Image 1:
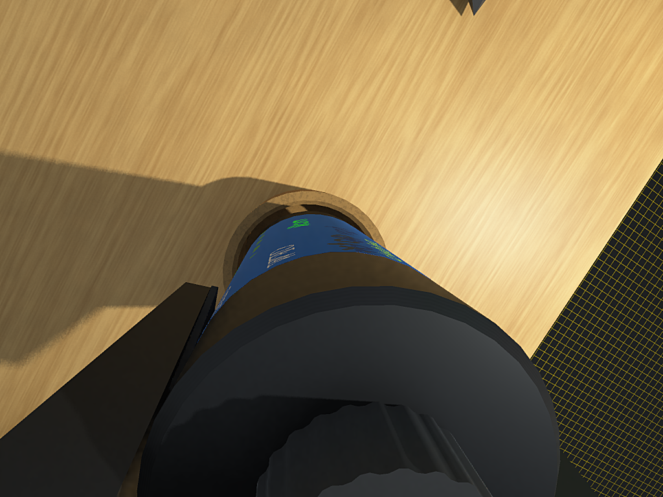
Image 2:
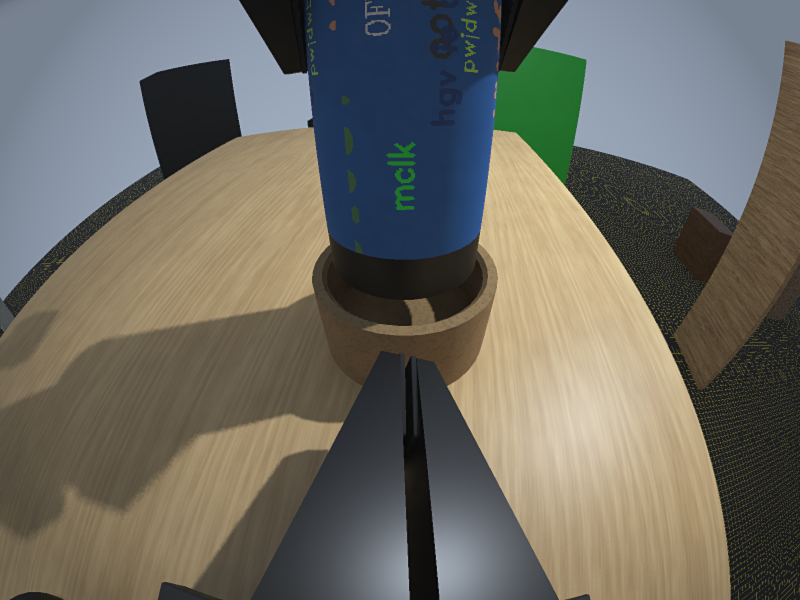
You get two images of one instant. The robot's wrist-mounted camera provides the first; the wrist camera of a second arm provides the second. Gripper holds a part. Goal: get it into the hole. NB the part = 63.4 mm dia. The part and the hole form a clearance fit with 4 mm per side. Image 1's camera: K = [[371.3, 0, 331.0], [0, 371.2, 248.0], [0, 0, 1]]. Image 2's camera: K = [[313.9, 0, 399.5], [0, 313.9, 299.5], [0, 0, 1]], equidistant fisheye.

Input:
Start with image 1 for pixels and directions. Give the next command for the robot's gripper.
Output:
It's lined up and straight, so guide it straight in.
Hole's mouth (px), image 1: (308, 275)
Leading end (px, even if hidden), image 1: (309, 274)
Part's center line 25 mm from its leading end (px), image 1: (312, 289)
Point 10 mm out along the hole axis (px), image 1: (309, 280)
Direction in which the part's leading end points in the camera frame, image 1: [-0.12, -0.18, 0.98]
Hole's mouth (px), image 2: (404, 264)
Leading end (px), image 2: (404, 255)
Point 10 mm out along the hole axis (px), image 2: (404, 246)
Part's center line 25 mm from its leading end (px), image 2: (404, 204)
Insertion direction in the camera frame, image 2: [0.01, 0.74, 0.68]
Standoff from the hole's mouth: 4.3 mm
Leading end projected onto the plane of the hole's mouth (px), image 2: (404, 263)
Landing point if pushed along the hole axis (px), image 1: (308, 272)
